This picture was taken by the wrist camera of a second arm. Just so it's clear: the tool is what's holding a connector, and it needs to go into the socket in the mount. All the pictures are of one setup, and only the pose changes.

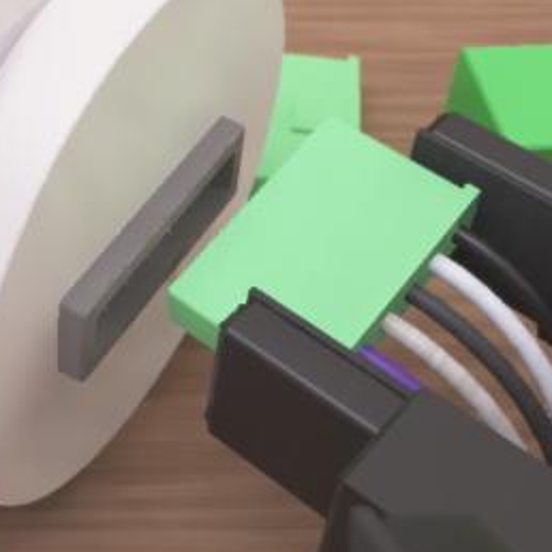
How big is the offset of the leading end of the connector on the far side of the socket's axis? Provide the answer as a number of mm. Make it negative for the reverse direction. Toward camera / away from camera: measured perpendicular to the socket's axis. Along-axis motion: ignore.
2.9
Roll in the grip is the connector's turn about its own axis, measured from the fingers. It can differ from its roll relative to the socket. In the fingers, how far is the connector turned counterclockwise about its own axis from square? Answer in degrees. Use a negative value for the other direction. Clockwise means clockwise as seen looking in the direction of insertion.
12
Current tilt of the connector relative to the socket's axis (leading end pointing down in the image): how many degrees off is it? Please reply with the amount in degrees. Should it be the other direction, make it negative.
-7
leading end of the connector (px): (251, 214)
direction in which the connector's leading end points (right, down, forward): [-0.73, -0.45, 0.51]

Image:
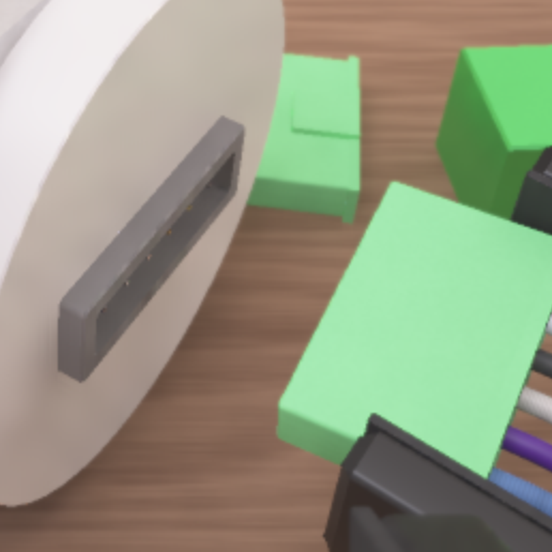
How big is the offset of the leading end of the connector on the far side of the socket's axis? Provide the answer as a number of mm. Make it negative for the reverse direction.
-10.6
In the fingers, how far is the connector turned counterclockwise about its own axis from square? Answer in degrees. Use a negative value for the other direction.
0
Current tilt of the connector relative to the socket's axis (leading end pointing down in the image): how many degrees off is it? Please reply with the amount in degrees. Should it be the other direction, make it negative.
4
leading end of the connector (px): (337, 303)
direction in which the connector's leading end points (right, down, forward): [-0.86, -0.30, 0.42]

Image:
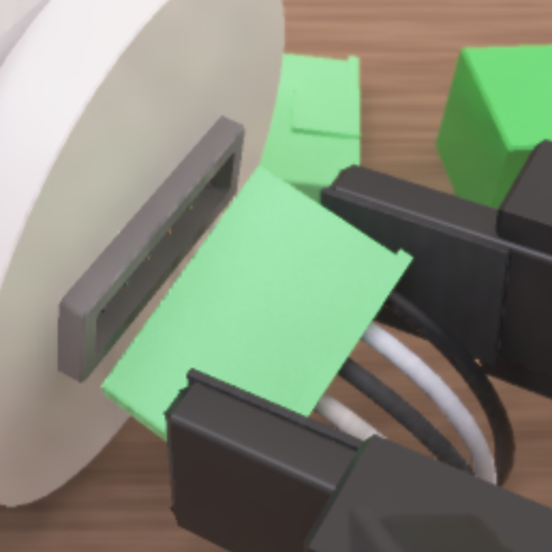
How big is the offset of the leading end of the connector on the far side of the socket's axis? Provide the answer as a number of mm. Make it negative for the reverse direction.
-2.8
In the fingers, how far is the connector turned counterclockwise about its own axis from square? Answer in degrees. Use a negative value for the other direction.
26
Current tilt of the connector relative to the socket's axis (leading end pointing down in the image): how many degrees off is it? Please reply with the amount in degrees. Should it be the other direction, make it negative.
-9
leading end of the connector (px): (181, 278)
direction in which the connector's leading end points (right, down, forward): [-0.80, -0.54, 0.28]
